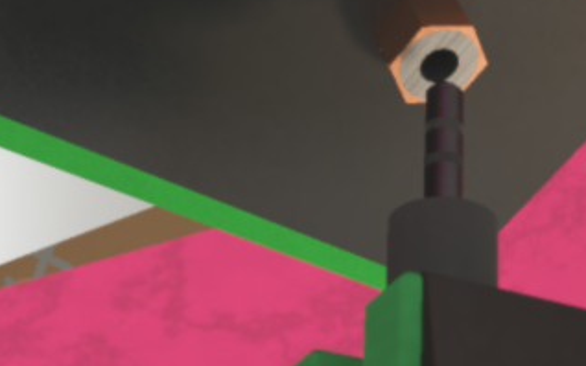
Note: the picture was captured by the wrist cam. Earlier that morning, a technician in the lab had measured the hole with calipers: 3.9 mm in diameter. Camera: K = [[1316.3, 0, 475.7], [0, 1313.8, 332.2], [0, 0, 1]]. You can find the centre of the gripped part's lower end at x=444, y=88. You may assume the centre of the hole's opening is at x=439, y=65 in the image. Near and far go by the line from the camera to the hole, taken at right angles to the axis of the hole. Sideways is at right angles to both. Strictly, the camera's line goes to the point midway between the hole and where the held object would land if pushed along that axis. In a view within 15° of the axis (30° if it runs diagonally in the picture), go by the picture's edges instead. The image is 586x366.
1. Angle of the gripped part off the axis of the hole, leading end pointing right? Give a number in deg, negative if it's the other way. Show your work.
Leading end at x=444, y=88
10 mm back along its center line: x=443, y=183
If it were straight, that would be at x=480, y=157
The difference has a component of 45.4 px left
At about 11.33 px/mm, that's 45.4 / 11.33 = 4.0 mm
Its back end leans asin(4.0 / 10) = 24° that way, so its leading end points right
Final answer: +24
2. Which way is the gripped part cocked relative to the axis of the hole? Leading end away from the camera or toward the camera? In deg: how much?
Toward, 11°
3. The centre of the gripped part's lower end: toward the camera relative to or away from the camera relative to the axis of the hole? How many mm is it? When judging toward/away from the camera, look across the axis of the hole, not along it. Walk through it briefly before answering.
Leading end at x=444, y=88, hole at x=439, y=65
Gap along the axis ≈ 4.4 mm
Pushed straight in, it lands at x=429, y=60
Its miss has a component of 8.5 px toward the camera
Scale that way ≈ 8.12 px/mm
Offset = 8.5 / 8.12 = 1.0 mm
Final answer: Toward, 1.0 mm
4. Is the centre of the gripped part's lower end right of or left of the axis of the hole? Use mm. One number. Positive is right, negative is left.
-0.6
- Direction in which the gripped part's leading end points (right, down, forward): [0.00, -0.92, 0.39]
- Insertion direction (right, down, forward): [-0.33, -0.72, 0.61]
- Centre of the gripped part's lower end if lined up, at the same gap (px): x=453, y=93
